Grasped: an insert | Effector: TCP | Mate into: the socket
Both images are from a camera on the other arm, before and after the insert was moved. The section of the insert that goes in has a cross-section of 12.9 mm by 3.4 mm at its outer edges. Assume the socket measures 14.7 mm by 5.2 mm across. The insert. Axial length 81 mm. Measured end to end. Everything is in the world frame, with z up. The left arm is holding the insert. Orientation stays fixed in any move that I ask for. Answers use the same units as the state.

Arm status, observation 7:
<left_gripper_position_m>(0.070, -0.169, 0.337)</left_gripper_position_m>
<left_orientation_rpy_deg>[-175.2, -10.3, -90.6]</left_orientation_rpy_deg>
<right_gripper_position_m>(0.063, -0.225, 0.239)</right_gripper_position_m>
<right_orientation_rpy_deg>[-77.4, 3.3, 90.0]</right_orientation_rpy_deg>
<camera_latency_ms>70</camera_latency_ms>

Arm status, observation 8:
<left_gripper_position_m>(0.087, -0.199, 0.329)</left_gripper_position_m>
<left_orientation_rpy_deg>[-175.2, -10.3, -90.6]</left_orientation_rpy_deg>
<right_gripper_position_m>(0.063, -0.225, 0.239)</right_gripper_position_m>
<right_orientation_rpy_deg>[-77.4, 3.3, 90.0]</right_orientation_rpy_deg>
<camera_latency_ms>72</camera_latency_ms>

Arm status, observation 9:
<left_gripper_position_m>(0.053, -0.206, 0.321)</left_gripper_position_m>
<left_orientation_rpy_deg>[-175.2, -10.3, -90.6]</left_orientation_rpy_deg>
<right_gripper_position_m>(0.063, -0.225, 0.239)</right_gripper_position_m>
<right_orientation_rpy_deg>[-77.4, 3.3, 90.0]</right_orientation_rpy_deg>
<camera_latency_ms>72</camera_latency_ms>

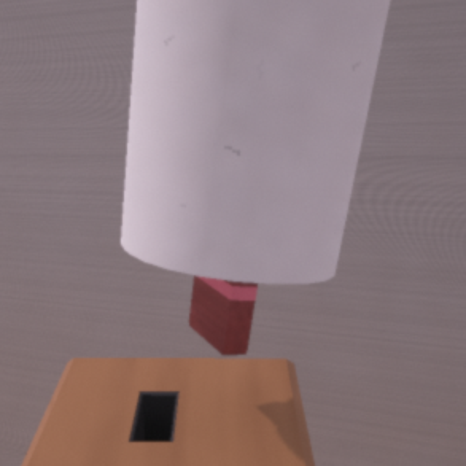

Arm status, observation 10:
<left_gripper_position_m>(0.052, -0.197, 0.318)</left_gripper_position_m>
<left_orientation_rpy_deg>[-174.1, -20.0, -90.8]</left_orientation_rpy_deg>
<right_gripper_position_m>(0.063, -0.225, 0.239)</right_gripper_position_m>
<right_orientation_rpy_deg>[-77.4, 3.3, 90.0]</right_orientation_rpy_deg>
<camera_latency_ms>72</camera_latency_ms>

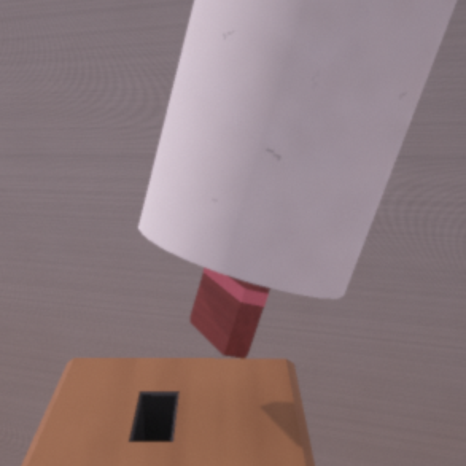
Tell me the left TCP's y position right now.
-0.197
